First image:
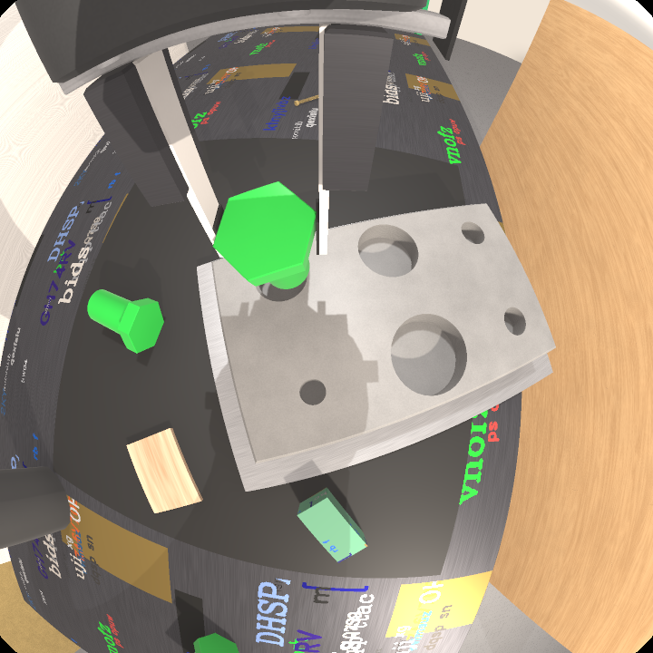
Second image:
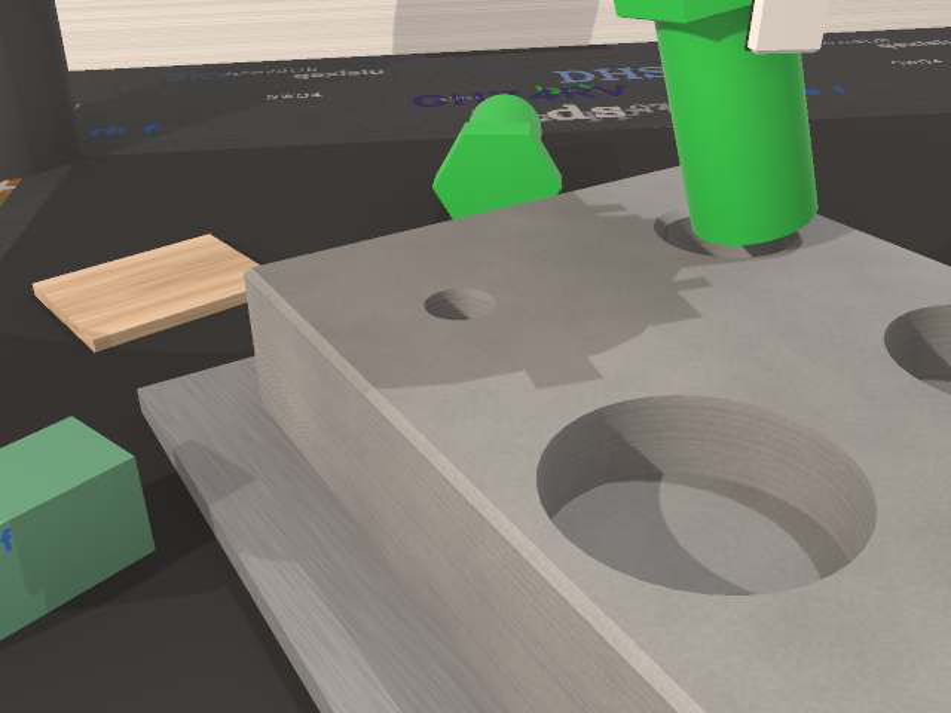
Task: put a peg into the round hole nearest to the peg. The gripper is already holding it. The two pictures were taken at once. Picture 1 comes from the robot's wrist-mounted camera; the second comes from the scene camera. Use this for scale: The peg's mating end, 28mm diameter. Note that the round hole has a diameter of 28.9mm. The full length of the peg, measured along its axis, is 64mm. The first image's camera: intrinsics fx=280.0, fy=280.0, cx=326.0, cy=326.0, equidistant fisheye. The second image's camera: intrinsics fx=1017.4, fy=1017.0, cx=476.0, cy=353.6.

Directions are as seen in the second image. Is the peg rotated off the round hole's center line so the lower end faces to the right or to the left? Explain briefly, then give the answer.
Lower end at [753, 214]
30 mm back along its center line: [735, 89]
If it were straight, that would be at [769, 82]
The difference has a component of 33.1 px to the left
At about 4.83 px/mm, that's 33.1 / 4.83 = 6.9 mm
Its top leans asin(6.9 / 30) = 13° that way, so its lower end points to the right
Final answer: Right
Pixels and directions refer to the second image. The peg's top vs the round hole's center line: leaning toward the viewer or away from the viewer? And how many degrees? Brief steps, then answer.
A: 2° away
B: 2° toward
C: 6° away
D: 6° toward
If it were straight, the peg would be seen about 69° from end-on
It's seen about 63° from end-on
Its top leans 69 - 63 = 6° toward the viewer, so its lower end points away from the viewer
Final answer: D
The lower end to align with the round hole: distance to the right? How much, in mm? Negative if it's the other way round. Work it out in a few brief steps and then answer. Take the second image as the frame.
Lower end at [753, 214], round hole at [725, 229]
Gap along the axis ≈ 4.6 mm
Pushed straight in, it lands at [751, 233]
Its miss has a component of 26.5 px to the right
Scale that way ≈ 4.45 px/mm
Offset = 26.5 / 4.45 = 6.0 mm
Final answer: -6.0
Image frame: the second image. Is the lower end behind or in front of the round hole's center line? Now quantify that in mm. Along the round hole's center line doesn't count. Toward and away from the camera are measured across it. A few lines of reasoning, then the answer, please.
The second image: lower end at [753, 214], round hole at [725, 229]
The first image: lower end at [286, 266], round hole at [280, 276]
Let g be the gap along the axis, d the offset away from the second image's camera, and s the offset to the right in the second image
s ≈ 5.9 mm
In the second image it looks 3.8 mm out along the axis: 0.93 g + 0.37 d = 3.8
In the first image it looks 5.3 mm across the axis (right is positive): -0.67 d + 0.75 s = 5.3
Solving: g = 4.6 mm, d = -1.3 mm
Final answer: In front, 1.3 mm
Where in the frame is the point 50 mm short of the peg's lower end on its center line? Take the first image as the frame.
[270, 239]
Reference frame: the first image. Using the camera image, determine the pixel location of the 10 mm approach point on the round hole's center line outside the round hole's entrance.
[278, 268]
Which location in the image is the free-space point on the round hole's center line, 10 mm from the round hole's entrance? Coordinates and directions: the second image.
[729, 188]
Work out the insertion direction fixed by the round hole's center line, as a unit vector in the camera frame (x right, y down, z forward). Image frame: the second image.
[0.02, 0.87, 0.48]
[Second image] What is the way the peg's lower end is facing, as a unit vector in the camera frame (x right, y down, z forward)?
[0.27, 0.82, 0.51]
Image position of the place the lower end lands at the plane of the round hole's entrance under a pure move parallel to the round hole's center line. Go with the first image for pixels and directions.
[287, 269]
